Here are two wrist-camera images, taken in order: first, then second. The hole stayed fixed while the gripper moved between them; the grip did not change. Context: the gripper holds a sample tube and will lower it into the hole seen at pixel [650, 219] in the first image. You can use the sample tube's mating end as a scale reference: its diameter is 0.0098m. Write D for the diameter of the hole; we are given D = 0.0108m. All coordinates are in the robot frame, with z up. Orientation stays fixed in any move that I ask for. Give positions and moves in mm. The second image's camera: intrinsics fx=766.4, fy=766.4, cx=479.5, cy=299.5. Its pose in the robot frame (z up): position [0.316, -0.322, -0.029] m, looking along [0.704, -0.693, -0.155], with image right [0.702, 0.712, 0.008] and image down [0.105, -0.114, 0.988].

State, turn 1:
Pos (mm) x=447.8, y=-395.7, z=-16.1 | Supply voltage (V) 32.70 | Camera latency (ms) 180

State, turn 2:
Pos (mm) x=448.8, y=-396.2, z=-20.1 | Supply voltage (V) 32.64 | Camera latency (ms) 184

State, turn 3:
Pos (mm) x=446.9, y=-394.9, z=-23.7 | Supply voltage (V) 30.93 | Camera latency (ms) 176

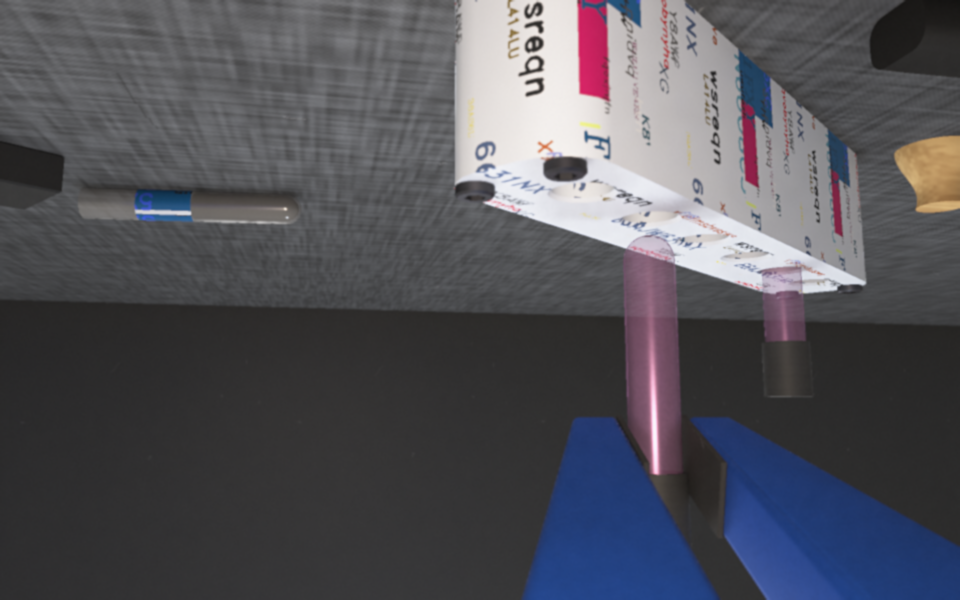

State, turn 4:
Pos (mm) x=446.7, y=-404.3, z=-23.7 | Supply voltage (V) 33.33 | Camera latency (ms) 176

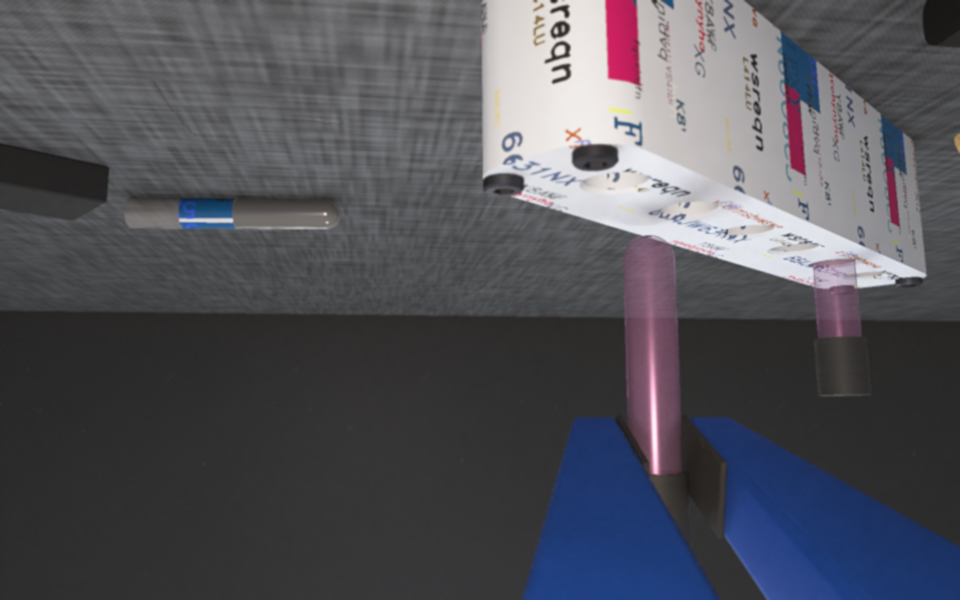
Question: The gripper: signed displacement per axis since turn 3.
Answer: x=-0.2, y=-9.4, z=0.0
